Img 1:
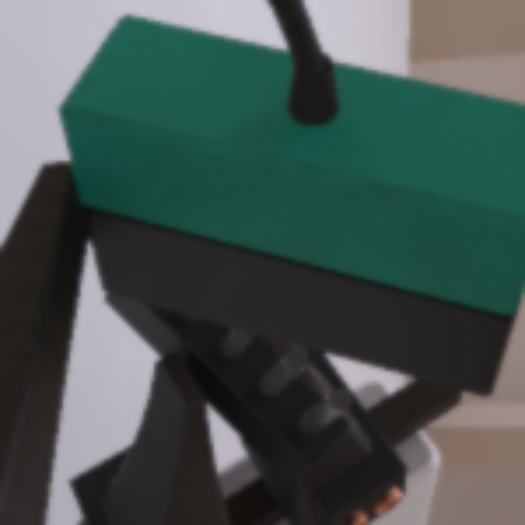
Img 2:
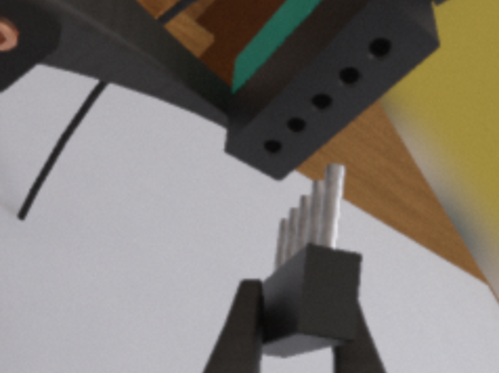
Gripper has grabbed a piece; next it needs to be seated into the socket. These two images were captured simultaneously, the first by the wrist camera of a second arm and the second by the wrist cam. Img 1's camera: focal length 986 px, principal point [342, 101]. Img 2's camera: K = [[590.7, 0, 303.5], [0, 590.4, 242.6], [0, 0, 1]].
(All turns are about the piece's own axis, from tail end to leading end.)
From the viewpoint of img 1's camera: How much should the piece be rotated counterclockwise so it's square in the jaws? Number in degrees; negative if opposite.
-17
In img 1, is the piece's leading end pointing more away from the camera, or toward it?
toward
